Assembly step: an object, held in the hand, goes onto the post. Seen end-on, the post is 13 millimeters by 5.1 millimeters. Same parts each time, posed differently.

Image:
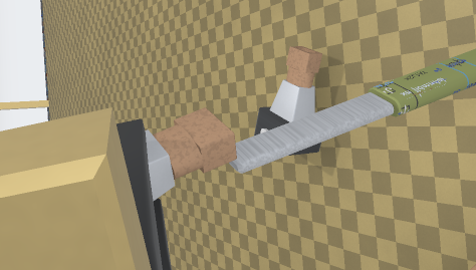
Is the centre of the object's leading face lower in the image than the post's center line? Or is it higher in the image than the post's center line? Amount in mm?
higher, 10 mm

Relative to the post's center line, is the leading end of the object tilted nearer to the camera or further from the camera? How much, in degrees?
nearer, 1 degree

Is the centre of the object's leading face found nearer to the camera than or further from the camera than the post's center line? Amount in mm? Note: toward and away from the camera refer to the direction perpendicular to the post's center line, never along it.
nearer, 7 mm

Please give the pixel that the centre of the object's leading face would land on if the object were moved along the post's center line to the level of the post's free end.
(226, 130)

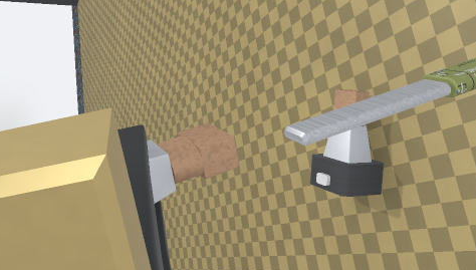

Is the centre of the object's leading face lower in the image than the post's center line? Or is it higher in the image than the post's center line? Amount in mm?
higher, 5 mm

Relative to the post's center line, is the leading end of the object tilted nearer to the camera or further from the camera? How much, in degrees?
0 degrees

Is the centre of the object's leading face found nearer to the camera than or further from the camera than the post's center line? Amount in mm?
nearer, 4 mm

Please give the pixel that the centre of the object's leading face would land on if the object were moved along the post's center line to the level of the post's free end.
(292, 120)

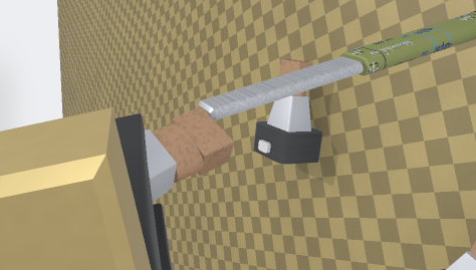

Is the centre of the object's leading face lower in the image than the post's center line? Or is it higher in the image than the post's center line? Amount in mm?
lower, 9 mm

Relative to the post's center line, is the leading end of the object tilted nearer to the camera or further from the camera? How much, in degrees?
further, 8 degrees

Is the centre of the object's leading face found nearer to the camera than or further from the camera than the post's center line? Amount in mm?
nearer, 7 mm

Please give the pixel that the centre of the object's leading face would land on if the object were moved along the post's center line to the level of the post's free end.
(219, 132)

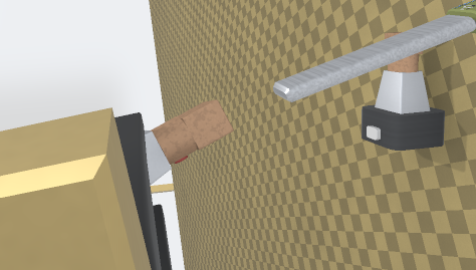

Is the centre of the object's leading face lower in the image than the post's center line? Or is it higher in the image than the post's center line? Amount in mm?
higher, 1 mm

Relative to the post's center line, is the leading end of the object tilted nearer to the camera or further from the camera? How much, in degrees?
further, 2 degrees

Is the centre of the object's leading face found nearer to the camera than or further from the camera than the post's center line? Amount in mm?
nearer, 2 mm

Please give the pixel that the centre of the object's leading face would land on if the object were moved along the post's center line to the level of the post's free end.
(280, 90)

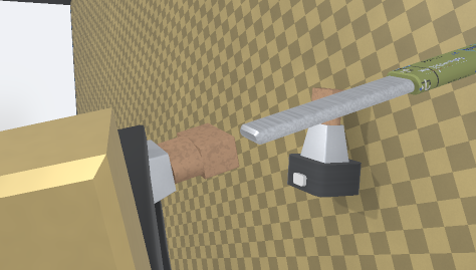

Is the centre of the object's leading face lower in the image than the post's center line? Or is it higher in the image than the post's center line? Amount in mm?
0 mm

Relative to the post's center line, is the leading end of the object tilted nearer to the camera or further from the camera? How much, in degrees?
0 degrees

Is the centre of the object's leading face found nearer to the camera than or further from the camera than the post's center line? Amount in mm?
0 mm

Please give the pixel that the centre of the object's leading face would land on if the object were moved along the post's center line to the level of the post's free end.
(248, 135)

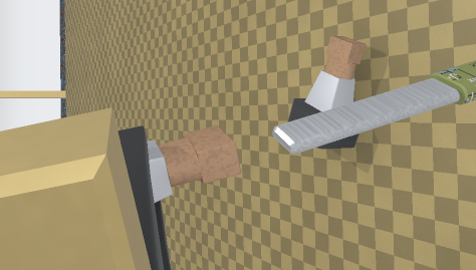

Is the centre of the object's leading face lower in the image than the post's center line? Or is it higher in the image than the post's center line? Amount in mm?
higher, 3 mm

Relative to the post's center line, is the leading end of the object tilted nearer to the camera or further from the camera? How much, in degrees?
nearer, 7 degrees

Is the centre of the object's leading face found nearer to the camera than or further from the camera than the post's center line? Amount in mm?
further, 3 mm

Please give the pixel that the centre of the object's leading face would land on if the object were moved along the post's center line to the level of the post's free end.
(274, 134)

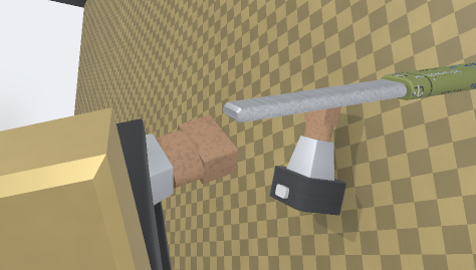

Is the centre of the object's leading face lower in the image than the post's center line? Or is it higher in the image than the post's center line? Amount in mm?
lower, 9 mm

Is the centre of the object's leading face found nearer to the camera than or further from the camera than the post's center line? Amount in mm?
further, 4 mm

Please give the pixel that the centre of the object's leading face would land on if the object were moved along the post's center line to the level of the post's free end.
(230, 141)

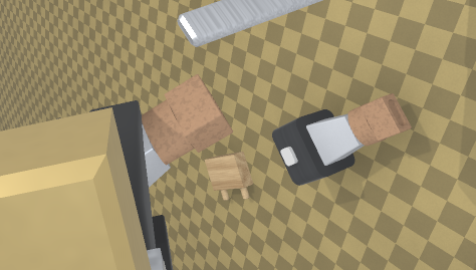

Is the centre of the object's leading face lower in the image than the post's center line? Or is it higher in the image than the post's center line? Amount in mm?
lower, 24 mm

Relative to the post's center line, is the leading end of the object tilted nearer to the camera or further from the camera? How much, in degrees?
nearer, 26 degrees

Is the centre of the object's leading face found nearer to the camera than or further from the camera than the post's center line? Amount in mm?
nearer, 11 mm

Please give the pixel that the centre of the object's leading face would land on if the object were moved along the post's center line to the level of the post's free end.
(226, 97)
